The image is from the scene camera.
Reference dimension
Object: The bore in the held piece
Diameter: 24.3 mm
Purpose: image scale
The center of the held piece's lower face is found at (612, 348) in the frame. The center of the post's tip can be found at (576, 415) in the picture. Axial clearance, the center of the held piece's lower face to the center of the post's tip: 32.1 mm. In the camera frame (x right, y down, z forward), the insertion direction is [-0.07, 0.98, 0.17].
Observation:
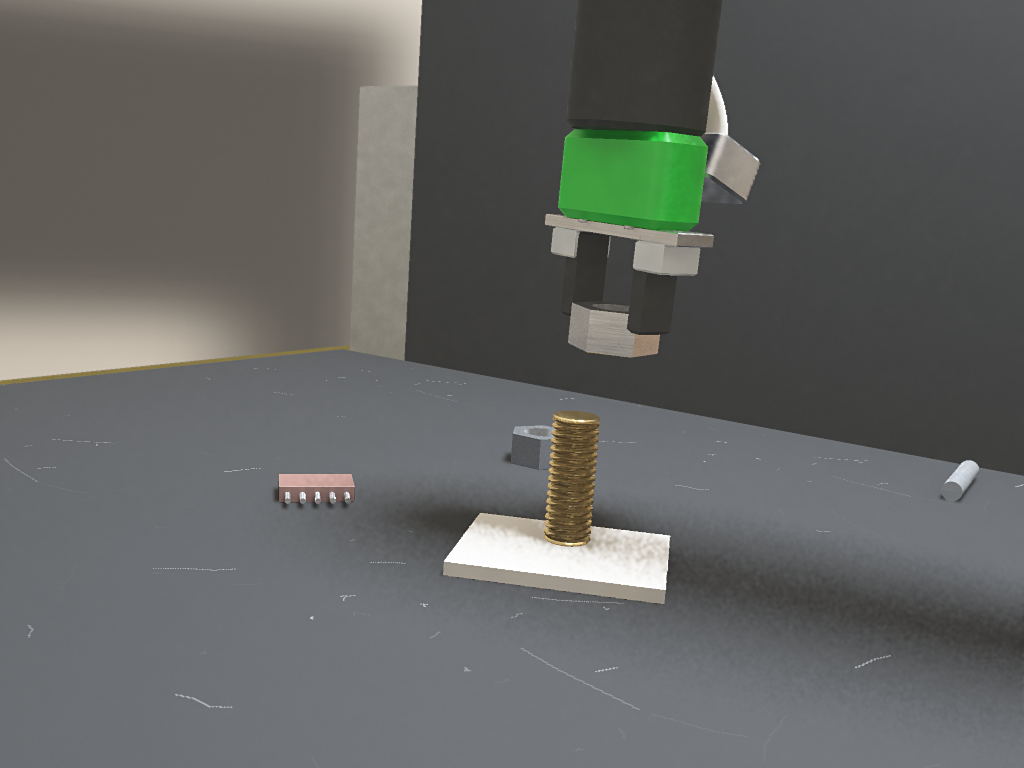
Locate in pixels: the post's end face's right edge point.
(599, 417)
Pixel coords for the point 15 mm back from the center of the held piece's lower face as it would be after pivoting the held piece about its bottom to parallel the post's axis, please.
(614, 318)
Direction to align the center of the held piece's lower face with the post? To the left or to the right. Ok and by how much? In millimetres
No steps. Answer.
left, 14.7 mm
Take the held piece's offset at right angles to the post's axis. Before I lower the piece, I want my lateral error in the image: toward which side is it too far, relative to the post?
The right.
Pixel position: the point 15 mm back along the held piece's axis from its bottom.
(615, 318)
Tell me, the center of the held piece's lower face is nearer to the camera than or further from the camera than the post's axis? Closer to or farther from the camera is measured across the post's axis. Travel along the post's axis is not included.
further
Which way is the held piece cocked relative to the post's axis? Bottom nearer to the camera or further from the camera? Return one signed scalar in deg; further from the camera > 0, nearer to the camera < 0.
+2
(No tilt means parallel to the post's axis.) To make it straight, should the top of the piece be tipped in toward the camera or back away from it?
It should be tipped 2 degrees back away from the camera.
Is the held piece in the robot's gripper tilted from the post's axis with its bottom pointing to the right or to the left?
left
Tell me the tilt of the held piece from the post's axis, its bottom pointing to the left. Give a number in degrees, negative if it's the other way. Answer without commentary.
+2
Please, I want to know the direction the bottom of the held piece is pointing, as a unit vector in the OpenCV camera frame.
[-0.09, 0.97, 0.21]
